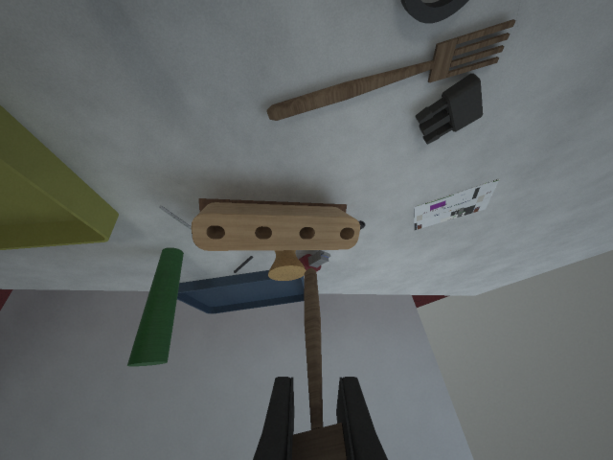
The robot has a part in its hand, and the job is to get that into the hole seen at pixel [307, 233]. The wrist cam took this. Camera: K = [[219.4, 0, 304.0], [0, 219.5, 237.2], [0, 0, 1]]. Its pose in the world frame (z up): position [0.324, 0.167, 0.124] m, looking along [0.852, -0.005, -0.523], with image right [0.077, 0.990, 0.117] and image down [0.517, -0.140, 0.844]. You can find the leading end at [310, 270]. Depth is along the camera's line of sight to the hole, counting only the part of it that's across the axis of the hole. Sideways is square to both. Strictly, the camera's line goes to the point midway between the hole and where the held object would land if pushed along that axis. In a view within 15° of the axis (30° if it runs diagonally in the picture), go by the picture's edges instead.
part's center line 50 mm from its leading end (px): [312, 321]
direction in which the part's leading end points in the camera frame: [0.00, -0.42, 0.91]
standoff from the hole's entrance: 26.8 mm
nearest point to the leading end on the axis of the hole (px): [315, 245]
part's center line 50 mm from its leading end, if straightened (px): [332, 314]
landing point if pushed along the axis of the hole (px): [302, 255]
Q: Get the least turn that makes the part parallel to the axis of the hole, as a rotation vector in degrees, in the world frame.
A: [-10, -3, -7]
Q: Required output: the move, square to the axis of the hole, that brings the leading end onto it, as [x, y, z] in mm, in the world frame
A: [-15.0, 6.3, -12.5]
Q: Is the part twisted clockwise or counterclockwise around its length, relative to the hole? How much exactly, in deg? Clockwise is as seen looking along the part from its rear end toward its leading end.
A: counterclockwise, 30°
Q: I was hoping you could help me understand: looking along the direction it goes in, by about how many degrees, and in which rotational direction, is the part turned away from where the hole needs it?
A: 30° counterclockwise
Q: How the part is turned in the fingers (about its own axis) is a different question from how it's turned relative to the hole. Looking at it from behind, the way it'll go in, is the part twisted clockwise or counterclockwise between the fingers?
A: counterclockwise
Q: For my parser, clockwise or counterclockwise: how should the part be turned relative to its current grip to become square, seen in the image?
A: clockwise
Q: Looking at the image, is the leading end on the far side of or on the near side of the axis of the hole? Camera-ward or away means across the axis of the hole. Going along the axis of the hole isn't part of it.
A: far side
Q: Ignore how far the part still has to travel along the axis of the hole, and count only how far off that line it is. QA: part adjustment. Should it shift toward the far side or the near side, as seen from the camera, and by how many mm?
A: Near side, 16.1 mm
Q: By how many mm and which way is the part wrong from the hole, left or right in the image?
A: 12.6 mm left
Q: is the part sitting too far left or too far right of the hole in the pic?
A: too far left
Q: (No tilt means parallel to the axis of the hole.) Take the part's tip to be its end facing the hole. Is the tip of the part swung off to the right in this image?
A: Yes.
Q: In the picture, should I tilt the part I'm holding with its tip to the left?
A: Yes
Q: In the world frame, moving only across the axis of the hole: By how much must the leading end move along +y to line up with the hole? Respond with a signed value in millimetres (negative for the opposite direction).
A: 6.3
